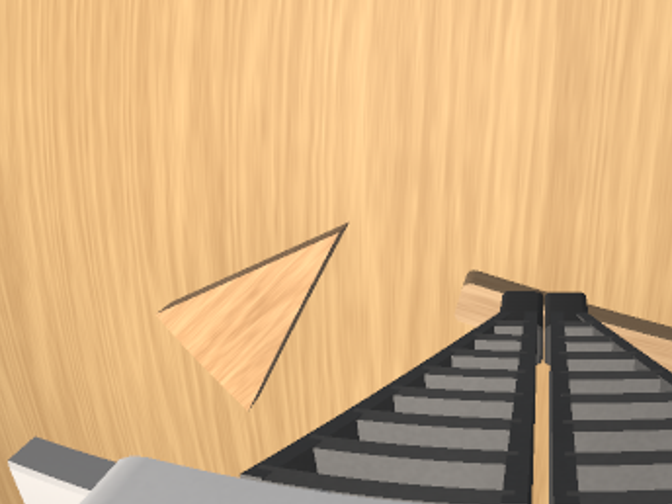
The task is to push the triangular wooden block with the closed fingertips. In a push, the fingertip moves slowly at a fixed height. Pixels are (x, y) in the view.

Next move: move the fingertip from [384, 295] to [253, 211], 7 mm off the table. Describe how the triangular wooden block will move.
It slides, and turns counterclockwise by about 40° (seen from above).
